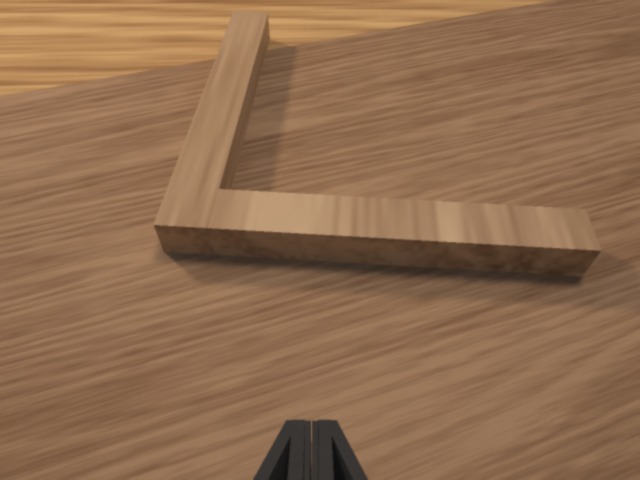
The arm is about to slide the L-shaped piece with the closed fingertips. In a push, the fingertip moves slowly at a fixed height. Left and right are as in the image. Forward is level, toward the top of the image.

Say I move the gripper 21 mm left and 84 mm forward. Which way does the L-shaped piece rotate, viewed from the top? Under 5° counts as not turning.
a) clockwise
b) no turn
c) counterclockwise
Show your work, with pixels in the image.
The push goes from (311, 448) to (248, 178).
In the image, it goes mostly up.
The center of mass is at (295, 158).
The push's line passes left of the center of mass.
Pushing up, left of the center of mass, turns it clockwise.
Answer: a
